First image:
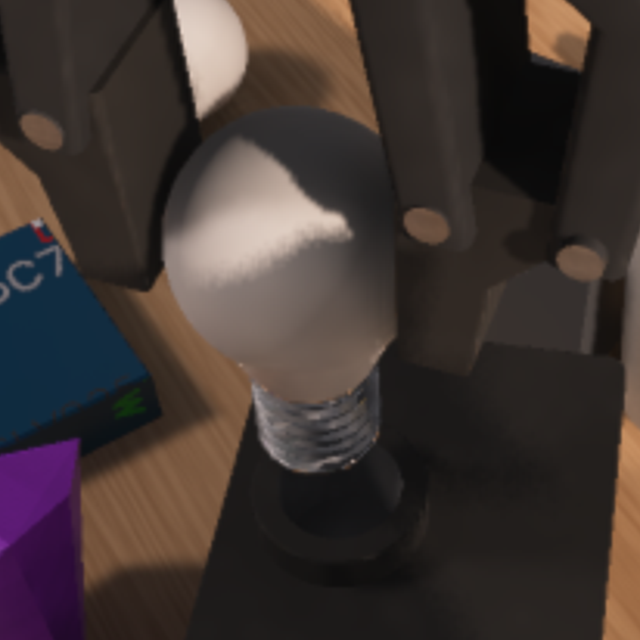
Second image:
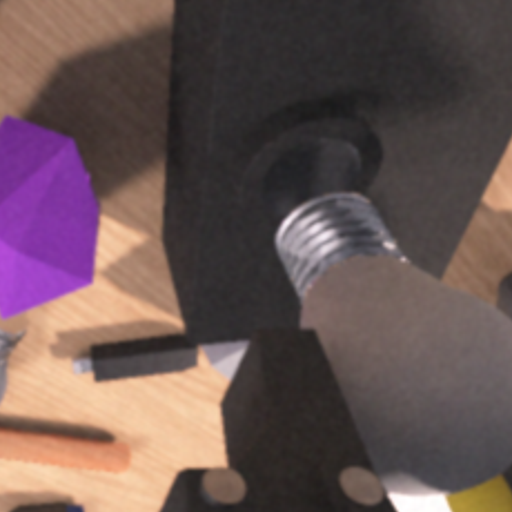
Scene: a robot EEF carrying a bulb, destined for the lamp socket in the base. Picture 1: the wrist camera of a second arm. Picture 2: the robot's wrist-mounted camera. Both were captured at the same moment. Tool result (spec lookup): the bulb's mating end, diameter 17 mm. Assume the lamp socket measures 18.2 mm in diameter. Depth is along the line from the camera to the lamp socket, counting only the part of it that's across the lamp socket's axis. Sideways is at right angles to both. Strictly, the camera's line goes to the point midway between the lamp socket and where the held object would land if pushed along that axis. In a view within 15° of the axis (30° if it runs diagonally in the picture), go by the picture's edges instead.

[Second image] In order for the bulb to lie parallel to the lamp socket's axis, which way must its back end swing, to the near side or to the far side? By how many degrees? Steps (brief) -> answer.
If it were straight, the bulb would be seen about 46° from end-on
It's seen about 46° from end-on
Its back end leans 46 - 46 = 0°
Final answer: 0 degrees

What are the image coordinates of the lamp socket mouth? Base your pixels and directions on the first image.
(339, 485)

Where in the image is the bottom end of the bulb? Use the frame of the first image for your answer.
(320, 426)

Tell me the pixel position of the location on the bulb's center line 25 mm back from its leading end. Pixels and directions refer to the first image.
(306, 307)

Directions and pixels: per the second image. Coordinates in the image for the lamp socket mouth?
(309, 179)

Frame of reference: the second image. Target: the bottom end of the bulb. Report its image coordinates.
(323, 227)

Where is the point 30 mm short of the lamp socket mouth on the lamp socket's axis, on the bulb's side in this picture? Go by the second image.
(366, 288)

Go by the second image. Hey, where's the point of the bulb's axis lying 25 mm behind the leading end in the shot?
(376, 330)

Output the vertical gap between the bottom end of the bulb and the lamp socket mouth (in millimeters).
14.3 mm

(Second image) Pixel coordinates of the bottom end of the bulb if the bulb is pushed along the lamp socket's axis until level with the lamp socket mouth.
(299, 180)

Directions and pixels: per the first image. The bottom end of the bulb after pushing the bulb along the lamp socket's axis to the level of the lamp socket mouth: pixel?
(327, 483)
